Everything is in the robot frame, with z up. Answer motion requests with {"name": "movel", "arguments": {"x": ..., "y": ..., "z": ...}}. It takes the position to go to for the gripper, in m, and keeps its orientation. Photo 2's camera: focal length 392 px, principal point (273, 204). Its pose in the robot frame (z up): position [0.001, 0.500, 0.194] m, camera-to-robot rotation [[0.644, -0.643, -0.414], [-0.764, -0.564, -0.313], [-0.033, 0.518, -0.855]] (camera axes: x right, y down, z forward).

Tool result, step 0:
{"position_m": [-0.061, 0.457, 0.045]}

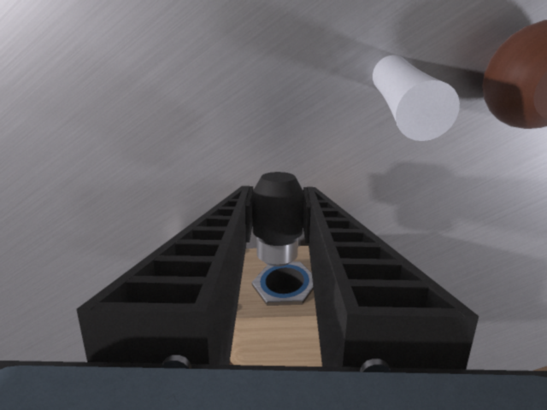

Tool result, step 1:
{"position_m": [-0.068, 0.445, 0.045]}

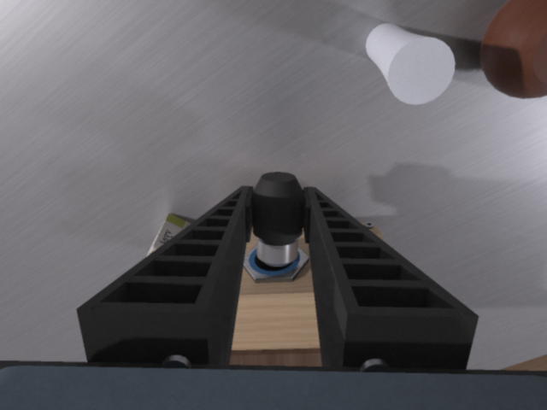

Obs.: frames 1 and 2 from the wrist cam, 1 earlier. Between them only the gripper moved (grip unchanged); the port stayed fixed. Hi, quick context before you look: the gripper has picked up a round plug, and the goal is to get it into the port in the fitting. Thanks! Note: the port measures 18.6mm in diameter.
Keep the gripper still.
{"name": "movel", "arguments": {"x": -0.068, "y": 0.445, "z": 0.045}}
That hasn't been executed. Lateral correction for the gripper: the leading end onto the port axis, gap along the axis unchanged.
{"name": "movel", "arguments": {"x": -0.069, "y": 0.446, "z": 0.041}}
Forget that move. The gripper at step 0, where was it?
[-0.061, 0.457, 0.045]
